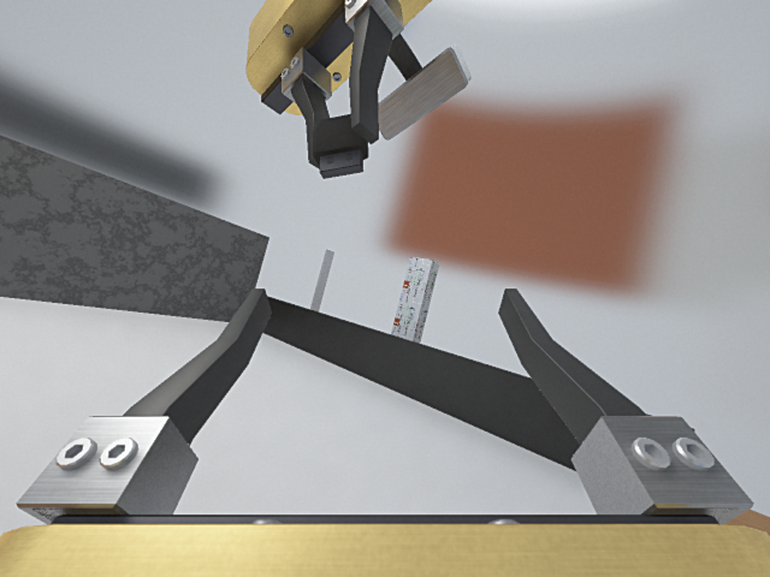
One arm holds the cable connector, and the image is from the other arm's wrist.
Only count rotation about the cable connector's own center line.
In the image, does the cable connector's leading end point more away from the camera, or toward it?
toward
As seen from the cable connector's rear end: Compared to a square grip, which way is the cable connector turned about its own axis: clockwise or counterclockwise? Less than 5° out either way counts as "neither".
counterclockwise
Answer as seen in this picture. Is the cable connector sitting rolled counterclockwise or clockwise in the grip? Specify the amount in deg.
clockwise, 30°
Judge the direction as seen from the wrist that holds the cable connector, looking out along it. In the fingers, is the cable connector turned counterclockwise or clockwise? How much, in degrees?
counterclockwise, 30°
